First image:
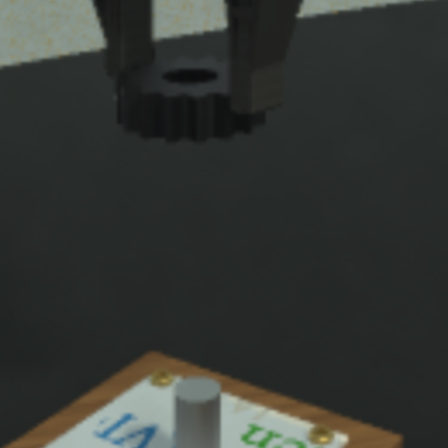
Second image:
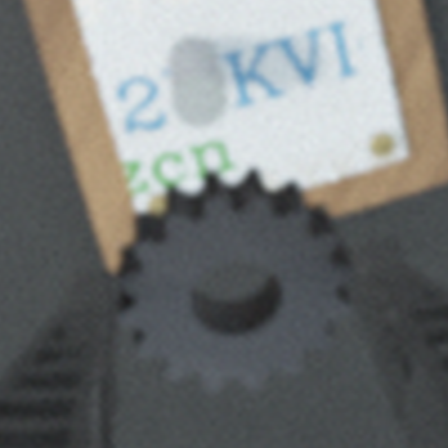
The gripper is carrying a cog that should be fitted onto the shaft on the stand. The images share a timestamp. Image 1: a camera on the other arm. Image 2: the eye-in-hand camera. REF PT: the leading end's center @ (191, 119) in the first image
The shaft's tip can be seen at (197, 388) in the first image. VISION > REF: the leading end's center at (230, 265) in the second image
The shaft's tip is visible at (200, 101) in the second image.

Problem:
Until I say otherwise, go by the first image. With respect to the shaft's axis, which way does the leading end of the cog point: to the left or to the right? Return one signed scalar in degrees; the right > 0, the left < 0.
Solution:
0
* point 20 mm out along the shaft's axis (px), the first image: (195, 314)
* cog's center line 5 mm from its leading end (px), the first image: (191, 96)
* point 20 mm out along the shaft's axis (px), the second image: (207, 139)
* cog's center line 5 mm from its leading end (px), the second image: (233, 282)
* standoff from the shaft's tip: 67.0 mm
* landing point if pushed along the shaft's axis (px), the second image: (200, 102)
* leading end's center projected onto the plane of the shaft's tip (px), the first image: (197, 388)
